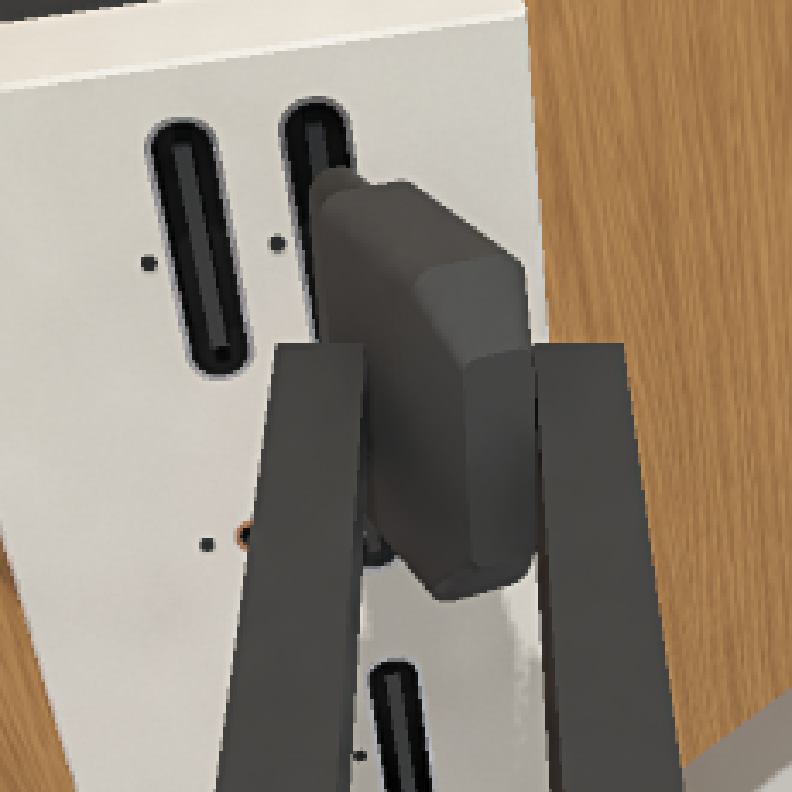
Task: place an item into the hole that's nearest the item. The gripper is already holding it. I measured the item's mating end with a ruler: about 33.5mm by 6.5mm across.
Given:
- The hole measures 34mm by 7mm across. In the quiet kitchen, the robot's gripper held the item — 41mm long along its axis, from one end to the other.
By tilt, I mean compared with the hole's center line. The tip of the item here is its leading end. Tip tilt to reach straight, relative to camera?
5.8° toward the camera.
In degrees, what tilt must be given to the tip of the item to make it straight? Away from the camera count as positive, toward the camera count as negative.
-5.8°
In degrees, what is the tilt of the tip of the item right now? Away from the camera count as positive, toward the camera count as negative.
+5.8°
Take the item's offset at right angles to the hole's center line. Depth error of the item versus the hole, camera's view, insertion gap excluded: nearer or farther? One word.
farther
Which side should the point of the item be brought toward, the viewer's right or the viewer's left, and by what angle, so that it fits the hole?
The viewer's right, 16.1°
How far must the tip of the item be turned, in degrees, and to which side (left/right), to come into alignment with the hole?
16.1 degrees, right
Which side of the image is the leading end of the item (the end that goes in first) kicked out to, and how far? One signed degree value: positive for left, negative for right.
16.1°
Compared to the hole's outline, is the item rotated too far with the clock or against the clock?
with
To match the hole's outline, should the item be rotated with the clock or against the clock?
against
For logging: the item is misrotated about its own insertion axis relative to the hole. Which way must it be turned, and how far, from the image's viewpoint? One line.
counterclockwise 4.7 degrees
